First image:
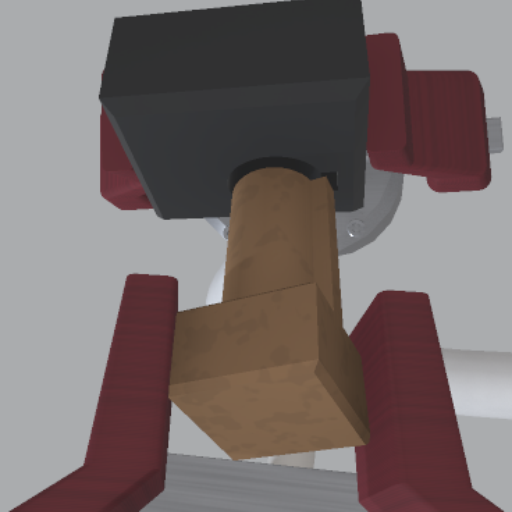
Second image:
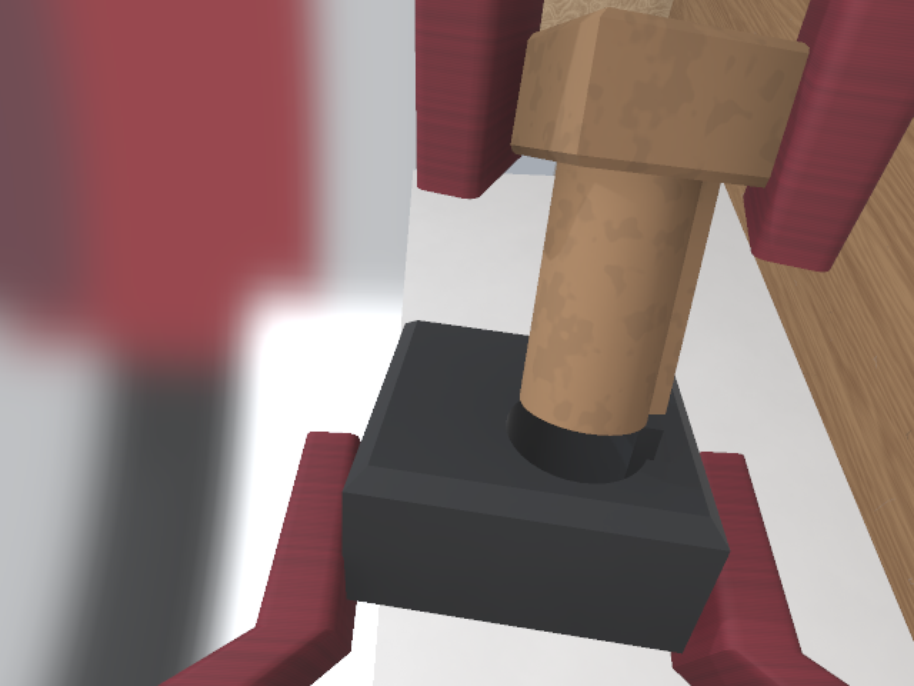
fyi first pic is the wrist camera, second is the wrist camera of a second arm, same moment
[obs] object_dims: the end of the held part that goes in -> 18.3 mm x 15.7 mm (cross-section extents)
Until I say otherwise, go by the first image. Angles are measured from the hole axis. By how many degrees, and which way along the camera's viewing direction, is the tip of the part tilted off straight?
14° away from the camera
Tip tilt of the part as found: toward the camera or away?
As found, the tip is tilted 14° away from the camera.
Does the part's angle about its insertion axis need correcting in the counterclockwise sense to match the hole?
No.
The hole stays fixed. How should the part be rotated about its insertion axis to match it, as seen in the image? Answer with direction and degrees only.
clockwise 18 degrees
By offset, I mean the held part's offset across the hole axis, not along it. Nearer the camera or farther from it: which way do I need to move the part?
Farther from it.
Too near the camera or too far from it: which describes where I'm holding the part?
Too near the camera.
